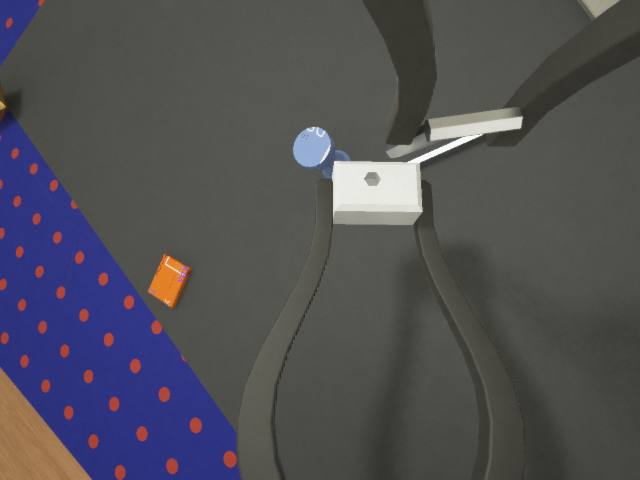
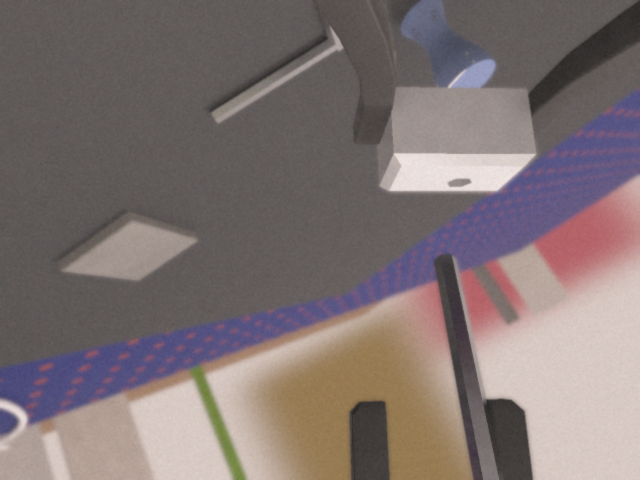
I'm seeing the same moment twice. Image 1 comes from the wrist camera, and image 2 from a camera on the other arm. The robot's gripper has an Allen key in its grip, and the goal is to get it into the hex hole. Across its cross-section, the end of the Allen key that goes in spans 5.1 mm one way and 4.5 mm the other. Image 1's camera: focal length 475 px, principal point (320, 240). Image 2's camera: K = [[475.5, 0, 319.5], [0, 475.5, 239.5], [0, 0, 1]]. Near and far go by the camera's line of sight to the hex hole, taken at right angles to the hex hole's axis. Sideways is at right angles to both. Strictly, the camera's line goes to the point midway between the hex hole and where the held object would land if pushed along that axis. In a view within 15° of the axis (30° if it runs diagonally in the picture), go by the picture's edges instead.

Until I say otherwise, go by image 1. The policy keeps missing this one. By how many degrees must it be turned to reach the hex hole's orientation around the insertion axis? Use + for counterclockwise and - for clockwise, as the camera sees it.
-9°
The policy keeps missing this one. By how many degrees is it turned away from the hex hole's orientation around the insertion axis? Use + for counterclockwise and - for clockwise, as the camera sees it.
9°
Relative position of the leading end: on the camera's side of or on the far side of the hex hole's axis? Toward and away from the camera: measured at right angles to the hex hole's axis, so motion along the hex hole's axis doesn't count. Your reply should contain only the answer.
far side
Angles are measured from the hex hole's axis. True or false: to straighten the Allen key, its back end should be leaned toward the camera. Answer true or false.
false
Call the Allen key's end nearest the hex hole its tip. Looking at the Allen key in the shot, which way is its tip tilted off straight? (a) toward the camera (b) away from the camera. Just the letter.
b
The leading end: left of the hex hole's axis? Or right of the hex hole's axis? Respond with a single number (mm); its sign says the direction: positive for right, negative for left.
+3
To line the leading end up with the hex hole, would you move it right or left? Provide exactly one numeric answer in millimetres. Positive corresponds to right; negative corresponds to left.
-3
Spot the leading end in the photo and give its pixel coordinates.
(393, 150)
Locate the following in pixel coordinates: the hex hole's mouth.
(372, 178)
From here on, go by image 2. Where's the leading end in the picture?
(444, 258)
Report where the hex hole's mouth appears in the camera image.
(459, 182)
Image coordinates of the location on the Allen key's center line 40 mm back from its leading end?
(482, 447)
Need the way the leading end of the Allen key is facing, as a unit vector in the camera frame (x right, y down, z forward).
[-0.01, -0.81, 0.58]
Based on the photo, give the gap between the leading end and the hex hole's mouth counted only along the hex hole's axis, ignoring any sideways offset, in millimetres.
18 mm
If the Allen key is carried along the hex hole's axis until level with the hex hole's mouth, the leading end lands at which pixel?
(438, 186)
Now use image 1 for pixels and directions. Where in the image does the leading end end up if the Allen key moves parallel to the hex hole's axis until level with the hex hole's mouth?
(384, 172)
